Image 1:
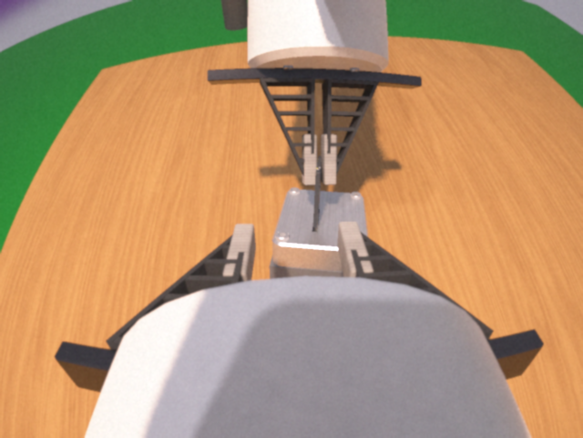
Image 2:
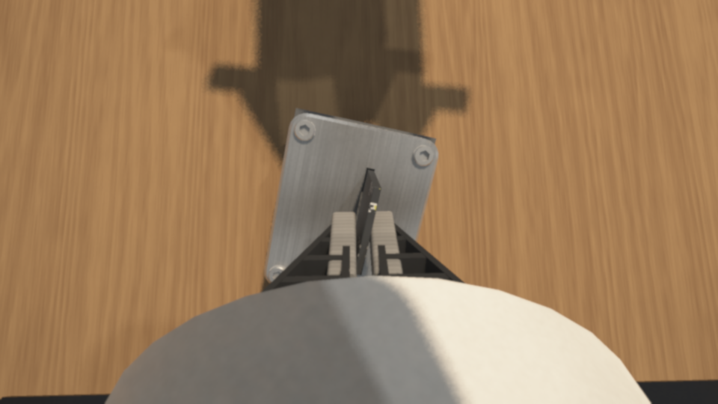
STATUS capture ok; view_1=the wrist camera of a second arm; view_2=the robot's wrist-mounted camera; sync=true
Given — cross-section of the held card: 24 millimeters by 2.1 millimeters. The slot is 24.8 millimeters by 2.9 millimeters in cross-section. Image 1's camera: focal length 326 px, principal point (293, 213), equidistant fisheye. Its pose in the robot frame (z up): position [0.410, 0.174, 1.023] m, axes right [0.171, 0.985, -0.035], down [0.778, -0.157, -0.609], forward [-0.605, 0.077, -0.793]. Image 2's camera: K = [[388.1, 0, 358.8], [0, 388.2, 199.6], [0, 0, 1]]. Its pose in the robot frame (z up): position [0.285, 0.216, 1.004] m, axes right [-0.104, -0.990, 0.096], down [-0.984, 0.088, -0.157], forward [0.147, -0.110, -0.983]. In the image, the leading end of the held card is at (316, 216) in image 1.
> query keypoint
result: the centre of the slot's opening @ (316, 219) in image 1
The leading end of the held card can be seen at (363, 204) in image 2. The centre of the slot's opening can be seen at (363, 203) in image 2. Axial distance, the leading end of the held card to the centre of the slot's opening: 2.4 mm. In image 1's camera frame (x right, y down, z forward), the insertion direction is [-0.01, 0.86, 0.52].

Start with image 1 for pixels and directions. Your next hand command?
It's lined up and straight, so slide it straight in.
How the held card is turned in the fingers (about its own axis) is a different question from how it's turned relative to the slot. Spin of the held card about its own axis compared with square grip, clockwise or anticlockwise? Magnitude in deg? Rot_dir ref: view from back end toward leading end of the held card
Clockwise, 13°
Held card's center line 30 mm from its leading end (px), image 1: (318, 167)
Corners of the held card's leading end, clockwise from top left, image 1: (315, 205), (319, 205), (316, 227), (312, 227)
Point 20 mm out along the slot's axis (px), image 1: (317, 188)
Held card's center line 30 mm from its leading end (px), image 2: (366, 230)
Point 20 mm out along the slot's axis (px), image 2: (365, 218)
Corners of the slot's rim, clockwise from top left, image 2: (366, 167), (374, 169), (359, 237), (351, 236)
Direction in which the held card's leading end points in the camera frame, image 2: [-0.02, -0.21, 0.98]
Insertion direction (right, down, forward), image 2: [-0.02, -0.21, 0.98]
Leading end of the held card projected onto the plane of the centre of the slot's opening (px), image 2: (363, 203)
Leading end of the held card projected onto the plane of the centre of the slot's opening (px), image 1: (316, 219)
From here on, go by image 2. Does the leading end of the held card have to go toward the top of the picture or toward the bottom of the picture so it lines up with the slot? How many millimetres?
0 mm
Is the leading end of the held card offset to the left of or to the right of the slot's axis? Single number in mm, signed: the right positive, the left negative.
0
